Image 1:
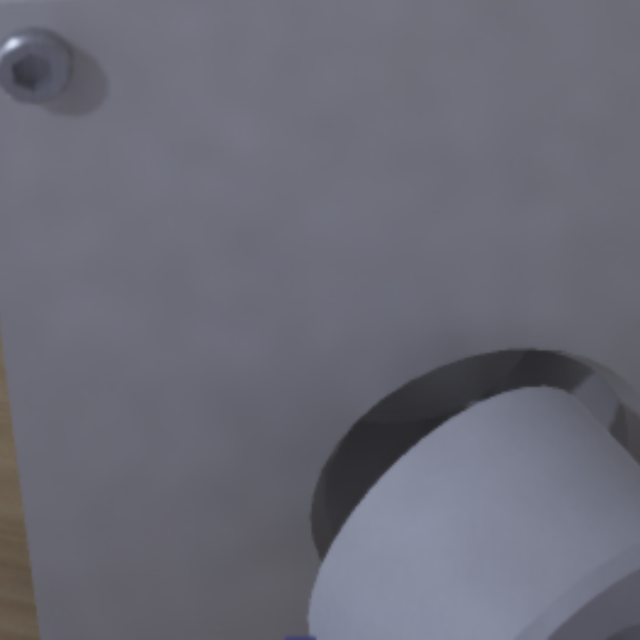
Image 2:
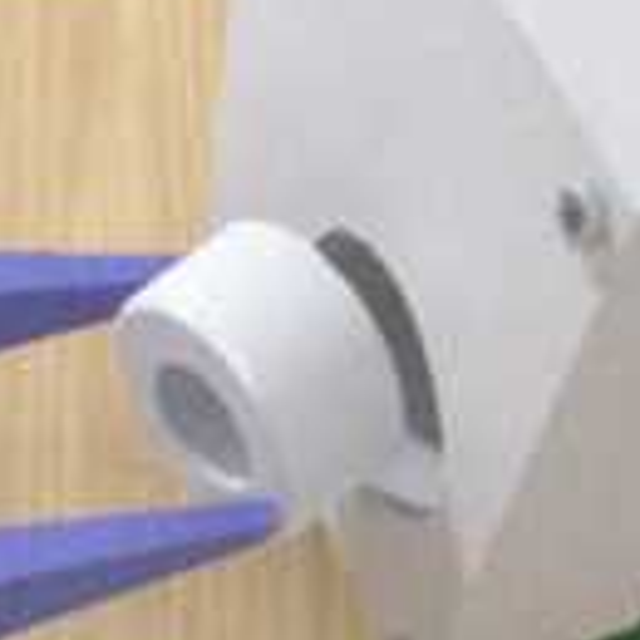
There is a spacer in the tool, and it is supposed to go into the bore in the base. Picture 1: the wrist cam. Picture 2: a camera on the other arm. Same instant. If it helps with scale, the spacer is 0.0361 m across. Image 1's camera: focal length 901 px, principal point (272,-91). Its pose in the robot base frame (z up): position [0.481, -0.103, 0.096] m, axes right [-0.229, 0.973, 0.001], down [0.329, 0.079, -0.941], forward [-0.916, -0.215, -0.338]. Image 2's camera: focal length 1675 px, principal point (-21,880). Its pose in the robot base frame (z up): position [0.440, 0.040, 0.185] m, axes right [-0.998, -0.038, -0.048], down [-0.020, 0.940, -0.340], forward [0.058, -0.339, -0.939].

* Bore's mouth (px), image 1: (486,489)
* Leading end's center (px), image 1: (460,531)
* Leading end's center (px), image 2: (305,350)
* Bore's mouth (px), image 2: (368,388)
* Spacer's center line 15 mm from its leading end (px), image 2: (216,416)
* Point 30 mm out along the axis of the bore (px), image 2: (154,462)
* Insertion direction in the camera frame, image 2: [0.94, -0.34, 0.07]
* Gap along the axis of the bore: 6.9 mm
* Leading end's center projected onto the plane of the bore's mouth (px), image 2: (354,333)
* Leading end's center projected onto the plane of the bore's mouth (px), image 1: (438,469)
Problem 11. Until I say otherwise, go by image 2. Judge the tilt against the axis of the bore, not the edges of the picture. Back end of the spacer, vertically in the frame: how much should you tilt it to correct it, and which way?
16.2°, up
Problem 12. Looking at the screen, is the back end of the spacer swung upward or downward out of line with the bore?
downward
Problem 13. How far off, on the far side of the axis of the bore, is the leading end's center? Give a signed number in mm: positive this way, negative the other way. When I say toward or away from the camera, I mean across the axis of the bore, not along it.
-0.4
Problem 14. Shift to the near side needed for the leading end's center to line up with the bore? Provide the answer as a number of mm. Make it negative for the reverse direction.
-0.4
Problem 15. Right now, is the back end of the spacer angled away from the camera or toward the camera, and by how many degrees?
Toward the camera, 8.3 degrees
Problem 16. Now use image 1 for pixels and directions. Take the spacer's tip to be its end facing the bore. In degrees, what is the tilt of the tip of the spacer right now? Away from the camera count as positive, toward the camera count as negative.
-7.8°
